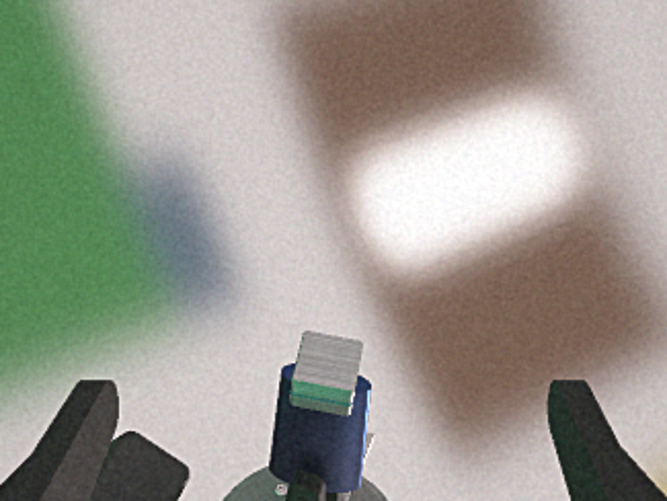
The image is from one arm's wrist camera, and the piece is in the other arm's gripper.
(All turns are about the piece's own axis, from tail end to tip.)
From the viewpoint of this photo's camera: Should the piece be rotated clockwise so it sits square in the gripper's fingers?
yes

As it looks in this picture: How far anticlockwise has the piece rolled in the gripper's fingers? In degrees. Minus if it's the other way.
11.5

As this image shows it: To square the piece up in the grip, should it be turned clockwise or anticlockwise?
clockwise

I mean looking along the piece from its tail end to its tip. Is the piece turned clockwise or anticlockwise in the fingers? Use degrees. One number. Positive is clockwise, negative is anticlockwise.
11.5
